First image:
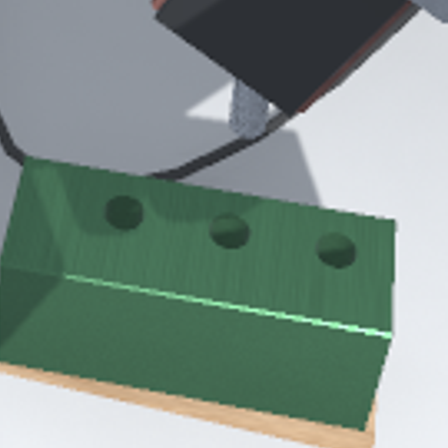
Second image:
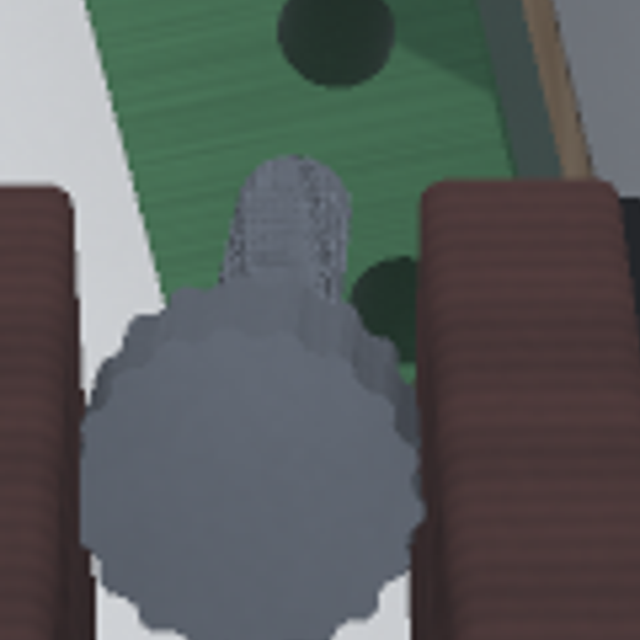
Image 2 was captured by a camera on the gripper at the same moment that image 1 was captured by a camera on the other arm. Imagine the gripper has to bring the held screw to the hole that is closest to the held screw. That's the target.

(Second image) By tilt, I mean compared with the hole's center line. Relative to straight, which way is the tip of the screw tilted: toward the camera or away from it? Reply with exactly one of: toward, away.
away
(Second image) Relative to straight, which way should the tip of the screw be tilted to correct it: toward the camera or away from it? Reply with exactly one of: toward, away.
toward
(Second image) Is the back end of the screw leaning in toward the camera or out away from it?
toward
